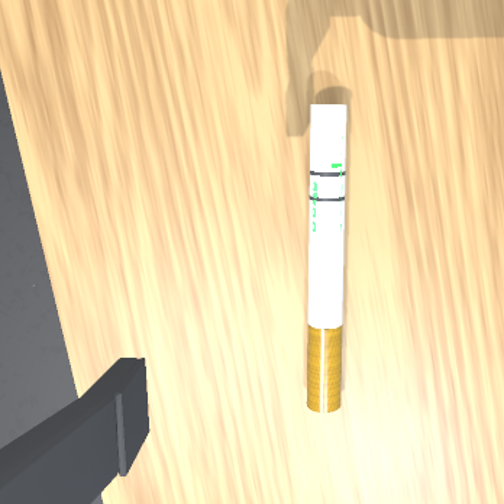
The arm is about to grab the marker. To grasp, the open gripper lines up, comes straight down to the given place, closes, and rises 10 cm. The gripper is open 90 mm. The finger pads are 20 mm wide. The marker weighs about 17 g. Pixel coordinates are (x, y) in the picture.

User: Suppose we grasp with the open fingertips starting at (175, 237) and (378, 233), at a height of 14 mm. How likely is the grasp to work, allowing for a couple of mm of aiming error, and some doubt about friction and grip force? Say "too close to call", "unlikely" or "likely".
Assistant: unlikely
